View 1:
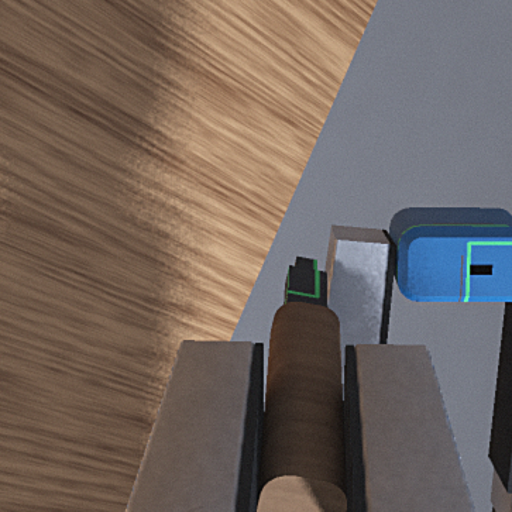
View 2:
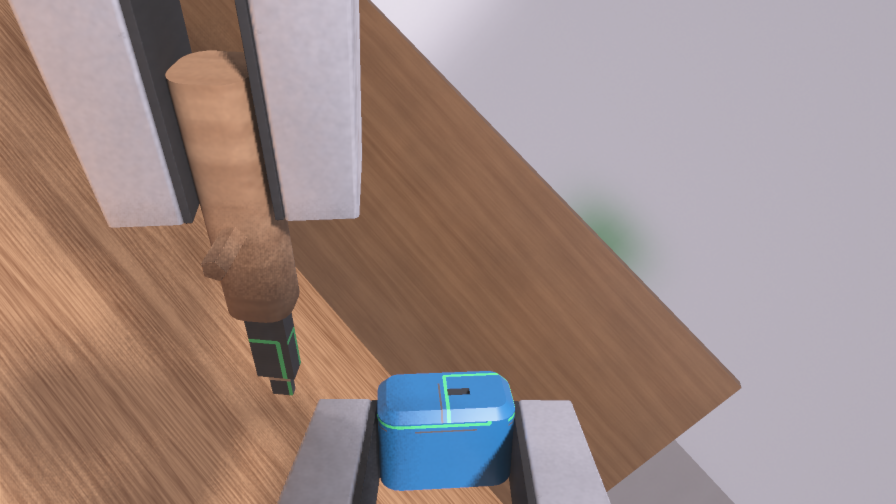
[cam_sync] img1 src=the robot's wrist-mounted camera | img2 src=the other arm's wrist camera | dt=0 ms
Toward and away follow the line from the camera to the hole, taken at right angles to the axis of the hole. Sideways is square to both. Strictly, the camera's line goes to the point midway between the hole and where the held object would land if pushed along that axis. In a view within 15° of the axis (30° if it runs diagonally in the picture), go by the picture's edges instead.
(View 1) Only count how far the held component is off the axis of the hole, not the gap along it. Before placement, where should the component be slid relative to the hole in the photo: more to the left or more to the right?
It should be slid more to the right.

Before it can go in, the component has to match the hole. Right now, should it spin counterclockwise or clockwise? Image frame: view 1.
counterclockwise

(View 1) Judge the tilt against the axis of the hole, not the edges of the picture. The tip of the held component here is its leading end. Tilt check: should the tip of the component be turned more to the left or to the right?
left

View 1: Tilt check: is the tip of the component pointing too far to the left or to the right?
right

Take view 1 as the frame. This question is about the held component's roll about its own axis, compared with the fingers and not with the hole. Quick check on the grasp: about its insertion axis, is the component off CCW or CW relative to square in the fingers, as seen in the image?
CW

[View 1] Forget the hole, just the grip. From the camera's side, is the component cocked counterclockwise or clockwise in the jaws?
clockwise

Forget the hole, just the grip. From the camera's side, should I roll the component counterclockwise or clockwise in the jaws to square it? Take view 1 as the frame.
counterclockwise

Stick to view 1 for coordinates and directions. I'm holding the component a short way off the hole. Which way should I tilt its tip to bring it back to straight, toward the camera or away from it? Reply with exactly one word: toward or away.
away

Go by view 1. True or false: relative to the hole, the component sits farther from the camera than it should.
False

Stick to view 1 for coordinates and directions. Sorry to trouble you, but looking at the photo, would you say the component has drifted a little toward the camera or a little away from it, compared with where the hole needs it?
toward
